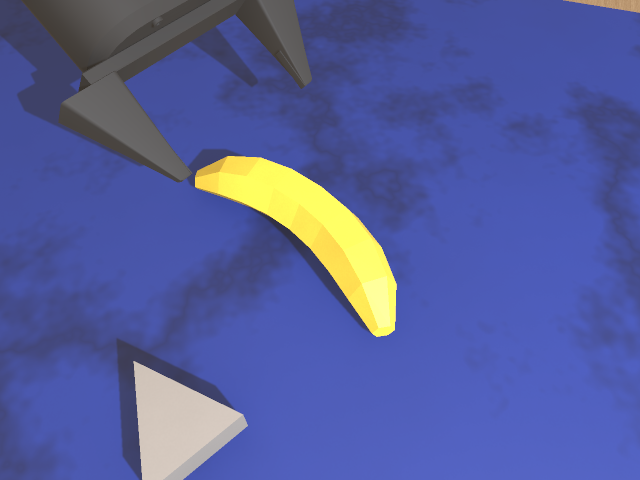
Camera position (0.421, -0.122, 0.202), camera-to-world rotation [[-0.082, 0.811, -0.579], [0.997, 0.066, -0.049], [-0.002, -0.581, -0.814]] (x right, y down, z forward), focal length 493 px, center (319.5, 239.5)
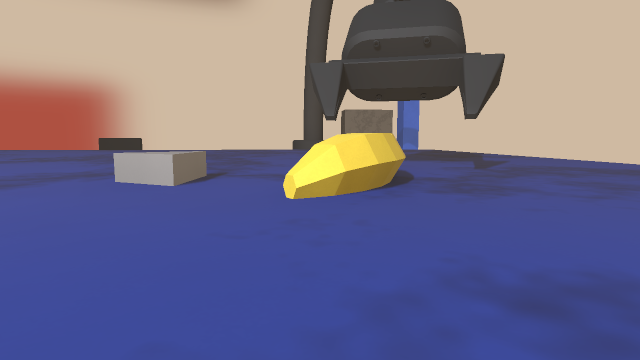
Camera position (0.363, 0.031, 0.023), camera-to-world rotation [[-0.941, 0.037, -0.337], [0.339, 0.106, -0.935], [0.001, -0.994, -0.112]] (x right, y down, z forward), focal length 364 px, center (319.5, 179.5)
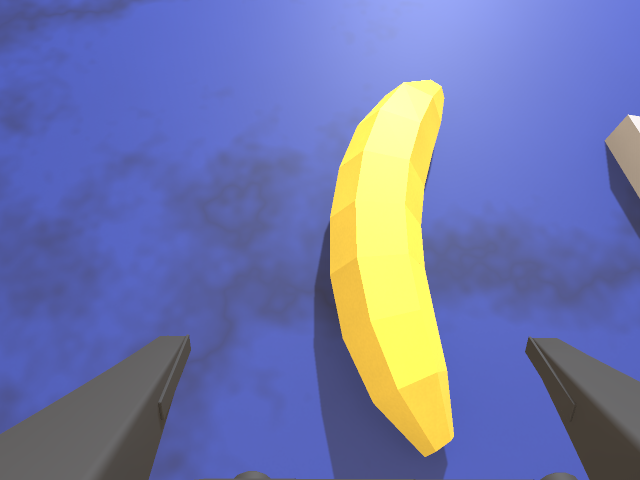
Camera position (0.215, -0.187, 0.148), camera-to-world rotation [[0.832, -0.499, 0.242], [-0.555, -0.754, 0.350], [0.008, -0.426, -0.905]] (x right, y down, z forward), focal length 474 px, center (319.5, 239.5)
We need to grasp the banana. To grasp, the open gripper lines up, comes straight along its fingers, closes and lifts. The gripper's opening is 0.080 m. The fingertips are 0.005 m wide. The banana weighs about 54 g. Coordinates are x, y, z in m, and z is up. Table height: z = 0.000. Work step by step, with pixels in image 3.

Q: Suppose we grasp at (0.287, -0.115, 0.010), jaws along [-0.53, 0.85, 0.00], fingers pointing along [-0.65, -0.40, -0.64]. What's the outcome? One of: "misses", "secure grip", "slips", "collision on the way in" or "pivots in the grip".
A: Open fingertips: (271, 113) and (481, 191)
Their height above the table: 0.010 m
Way in: clear.
The fingers overlap it by 0.021 m from their tips.
Width at the pads: 0.029 m
Once gripped, the pads press on it about 10° from head-on.
Weight: about 54 g
Center of mass: (390, 224)
The pads can hold that.
Answer: secure grip
